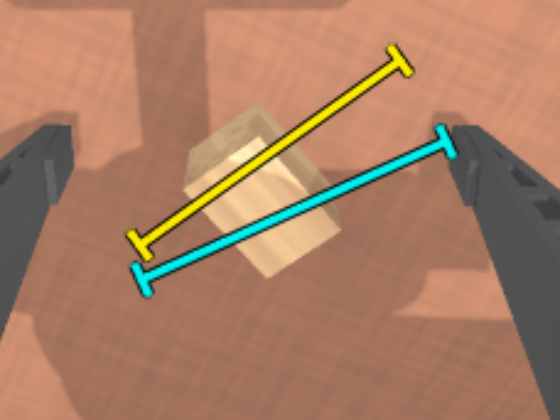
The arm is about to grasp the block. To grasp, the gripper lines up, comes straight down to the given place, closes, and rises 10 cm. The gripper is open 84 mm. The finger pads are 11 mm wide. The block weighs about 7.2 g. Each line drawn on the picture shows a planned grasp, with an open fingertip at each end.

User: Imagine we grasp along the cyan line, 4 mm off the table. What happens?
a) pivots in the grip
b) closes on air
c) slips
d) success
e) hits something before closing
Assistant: d
